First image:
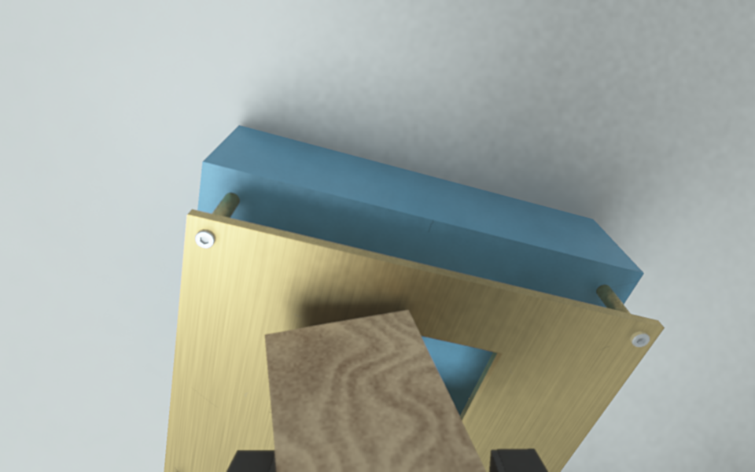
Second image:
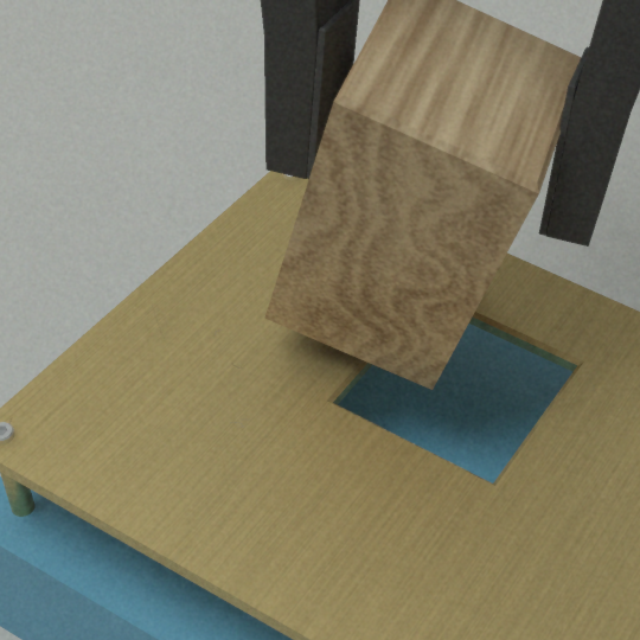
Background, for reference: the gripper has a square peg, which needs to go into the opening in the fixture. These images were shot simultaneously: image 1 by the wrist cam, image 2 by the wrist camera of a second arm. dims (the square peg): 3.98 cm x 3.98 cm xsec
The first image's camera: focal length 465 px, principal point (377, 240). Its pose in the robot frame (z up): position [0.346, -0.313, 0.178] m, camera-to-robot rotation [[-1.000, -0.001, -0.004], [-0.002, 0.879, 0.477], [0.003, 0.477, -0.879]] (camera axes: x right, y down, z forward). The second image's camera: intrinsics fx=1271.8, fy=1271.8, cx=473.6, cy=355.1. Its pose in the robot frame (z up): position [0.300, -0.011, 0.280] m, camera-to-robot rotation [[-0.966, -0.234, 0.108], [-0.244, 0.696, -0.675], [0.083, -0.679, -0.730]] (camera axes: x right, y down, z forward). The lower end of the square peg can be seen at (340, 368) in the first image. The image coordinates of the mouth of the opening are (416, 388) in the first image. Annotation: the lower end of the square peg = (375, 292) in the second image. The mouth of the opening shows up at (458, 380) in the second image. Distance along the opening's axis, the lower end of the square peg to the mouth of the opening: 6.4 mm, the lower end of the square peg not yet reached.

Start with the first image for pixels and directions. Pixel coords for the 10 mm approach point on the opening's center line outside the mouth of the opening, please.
(419, 412)
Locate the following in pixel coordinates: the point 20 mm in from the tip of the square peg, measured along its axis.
(354, 425)
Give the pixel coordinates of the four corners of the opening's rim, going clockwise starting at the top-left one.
(373, 328), (498, 355), (453, 439), (342, 418)
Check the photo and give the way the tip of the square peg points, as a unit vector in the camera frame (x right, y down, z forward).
[-0.26, -0.53, 0.81]
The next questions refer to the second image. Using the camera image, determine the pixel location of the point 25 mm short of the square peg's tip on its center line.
(404, 225)
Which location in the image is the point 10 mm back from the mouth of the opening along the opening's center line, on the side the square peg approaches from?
(461, 350)
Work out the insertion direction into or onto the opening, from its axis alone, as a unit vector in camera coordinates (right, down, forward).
[-0.08, 0.68, 0.73]
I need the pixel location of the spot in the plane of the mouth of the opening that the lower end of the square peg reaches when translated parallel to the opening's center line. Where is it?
(375, 312)
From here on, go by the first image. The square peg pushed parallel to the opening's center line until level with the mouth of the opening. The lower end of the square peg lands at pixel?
(341, 354)
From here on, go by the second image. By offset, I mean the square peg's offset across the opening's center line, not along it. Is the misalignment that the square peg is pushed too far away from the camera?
Yes
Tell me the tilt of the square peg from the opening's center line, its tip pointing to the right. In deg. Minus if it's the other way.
-13
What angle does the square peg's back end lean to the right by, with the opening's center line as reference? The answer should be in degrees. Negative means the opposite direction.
13
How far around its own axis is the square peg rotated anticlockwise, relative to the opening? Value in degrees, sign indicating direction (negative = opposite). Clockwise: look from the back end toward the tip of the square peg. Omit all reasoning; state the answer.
15
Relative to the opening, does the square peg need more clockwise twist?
Yes.
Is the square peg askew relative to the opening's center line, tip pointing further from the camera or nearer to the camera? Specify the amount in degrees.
8 deg further
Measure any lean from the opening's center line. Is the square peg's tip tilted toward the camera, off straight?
No.
